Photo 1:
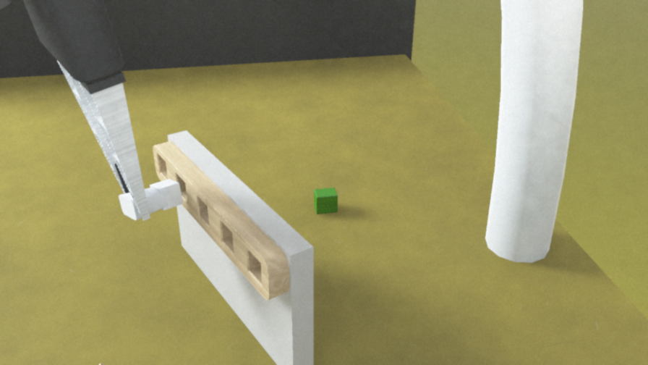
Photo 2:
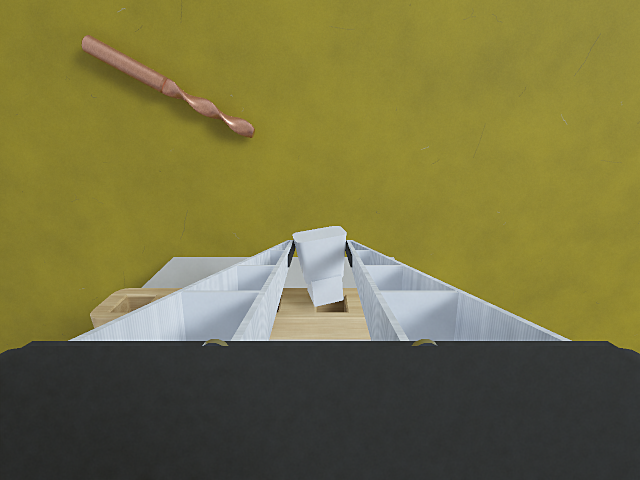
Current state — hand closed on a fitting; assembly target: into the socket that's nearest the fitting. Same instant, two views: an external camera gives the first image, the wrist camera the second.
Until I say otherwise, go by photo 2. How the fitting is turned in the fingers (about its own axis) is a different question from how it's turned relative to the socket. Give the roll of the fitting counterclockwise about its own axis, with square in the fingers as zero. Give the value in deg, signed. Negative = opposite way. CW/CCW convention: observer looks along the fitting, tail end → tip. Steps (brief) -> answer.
Across its tip, its midline runs from (311, 299) to (338, 293)
Square in the fingers, that would run from (311, 297) to (338, 295)
So it's rolled about 15° counterclockwise
Answer: 15
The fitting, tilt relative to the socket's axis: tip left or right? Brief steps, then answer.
Tip at (325, 296)
30 mm back along its center line: (320, 250)
If it were straight, that would be at (325, 250)
The difference has a component of 4.6 px left
At about 1.77 px/mm, that's 4.6 / 1.77 = 2.6 mm
Its tail end leans asin(2.6 / 30) = 5° that way, so its tip points right
Answer: Right
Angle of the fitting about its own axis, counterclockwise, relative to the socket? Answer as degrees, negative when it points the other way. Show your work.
Across its tip, its midline runs from (311, 299) to (338, 293)
Matched to the socket, that would run from (311, 297) to (338, 295)
So it's rolled about 15° counterclockwise
Answer: 15
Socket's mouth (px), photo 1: (181, 188)
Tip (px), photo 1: (176, 191)
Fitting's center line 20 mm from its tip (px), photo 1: (152, 199)
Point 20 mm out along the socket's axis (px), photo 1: (157, 195)
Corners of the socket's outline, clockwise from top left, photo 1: (175, 173), (184, 183), (187, 203), (178, 193)
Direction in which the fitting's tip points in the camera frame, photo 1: [0.78, -0.30, 0.55]
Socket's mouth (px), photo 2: (330, 302)
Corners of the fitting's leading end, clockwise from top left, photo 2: (308, 292), (334, 286), (342, 300), (315, 306)
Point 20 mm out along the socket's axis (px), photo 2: (331, 273)
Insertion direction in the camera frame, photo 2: [0.00, 0.93, 0.37]
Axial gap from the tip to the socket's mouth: 5.5 mm
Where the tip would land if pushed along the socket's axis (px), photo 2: (325, 303)
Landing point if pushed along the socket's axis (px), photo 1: (183, 189)
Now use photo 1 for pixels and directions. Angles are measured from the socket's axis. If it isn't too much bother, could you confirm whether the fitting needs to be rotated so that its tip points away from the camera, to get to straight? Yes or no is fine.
No
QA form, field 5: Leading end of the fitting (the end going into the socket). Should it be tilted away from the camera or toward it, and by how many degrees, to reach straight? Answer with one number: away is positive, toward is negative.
-5°
